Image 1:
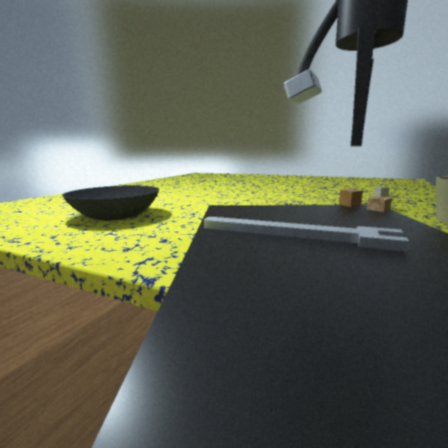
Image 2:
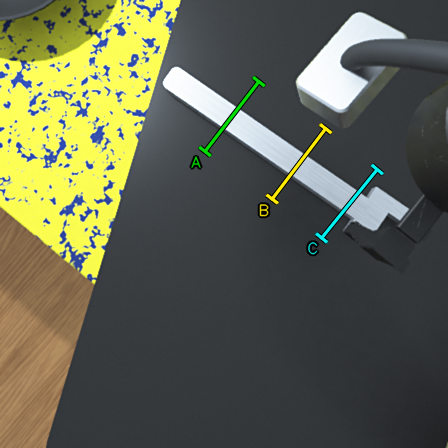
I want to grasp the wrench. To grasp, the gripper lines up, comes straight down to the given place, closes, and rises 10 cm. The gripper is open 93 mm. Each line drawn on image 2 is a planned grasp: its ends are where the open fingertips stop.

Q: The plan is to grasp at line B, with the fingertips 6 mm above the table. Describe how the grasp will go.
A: It's held firmly, and lifts cleanly.
